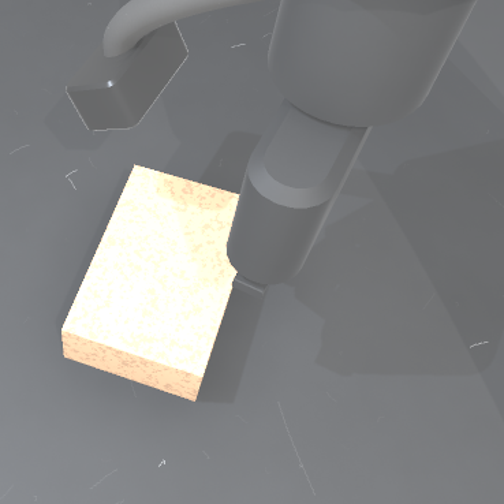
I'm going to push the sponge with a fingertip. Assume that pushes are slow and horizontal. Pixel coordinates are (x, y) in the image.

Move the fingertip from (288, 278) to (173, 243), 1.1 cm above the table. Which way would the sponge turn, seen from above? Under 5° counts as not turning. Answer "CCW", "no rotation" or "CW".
CCW
